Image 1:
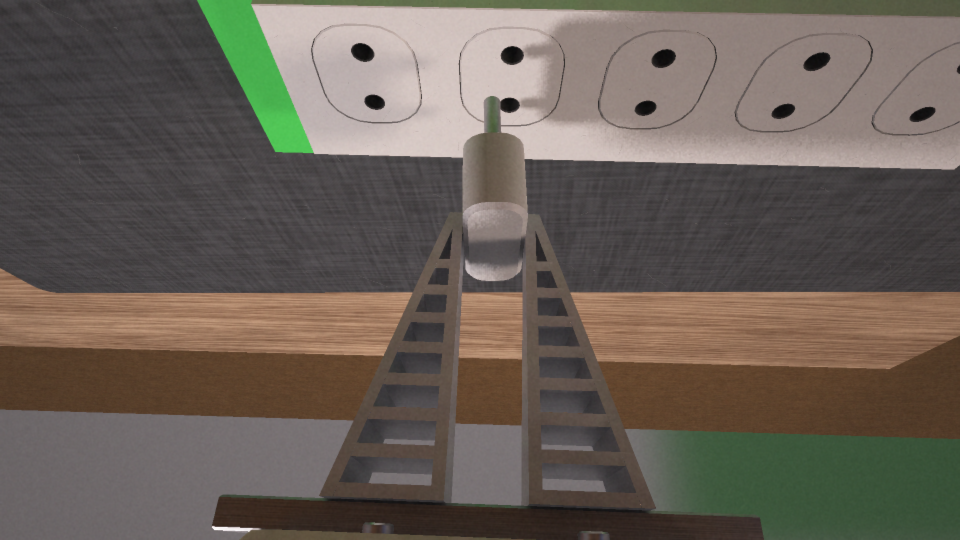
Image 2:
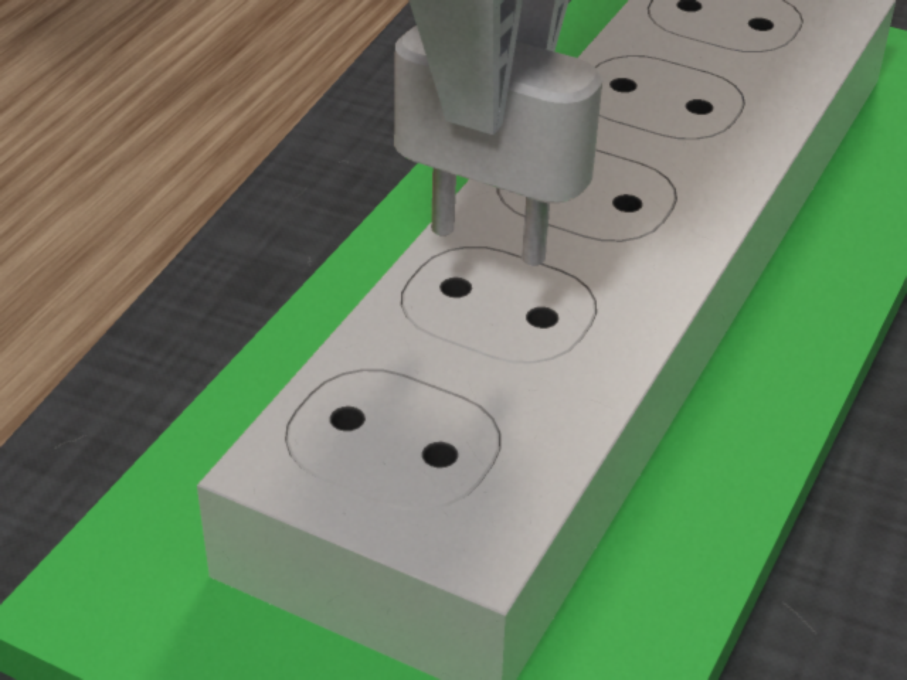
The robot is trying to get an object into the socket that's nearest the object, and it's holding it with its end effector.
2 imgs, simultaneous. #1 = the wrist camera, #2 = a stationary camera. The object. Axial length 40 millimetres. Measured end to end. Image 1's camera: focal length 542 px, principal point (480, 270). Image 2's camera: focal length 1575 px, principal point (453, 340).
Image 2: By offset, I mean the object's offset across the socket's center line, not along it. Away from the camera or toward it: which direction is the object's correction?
Away from the camera.
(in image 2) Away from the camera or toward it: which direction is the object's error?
Toward the camera.
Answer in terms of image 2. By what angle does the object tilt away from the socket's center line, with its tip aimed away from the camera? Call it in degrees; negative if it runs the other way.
-2
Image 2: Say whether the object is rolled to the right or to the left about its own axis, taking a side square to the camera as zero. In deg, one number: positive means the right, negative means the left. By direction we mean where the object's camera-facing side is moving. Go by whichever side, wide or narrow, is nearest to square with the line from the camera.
-25
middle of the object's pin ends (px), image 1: (491, 125)
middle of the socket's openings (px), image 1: (510, 81)
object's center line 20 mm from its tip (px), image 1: (492, 183)
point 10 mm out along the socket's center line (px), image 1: (510, 106)
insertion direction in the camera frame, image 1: [0.04, -0.88, 0.46]
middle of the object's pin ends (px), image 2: (487, 245)
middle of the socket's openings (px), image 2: (498, 302)
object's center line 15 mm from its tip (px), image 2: (491, 178)
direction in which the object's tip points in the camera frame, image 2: [-0.03, 0.77, 0.63]
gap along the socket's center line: 18 mm
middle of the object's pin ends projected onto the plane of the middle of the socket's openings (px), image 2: (484, 317)
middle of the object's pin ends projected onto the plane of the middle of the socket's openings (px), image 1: (493, 80)
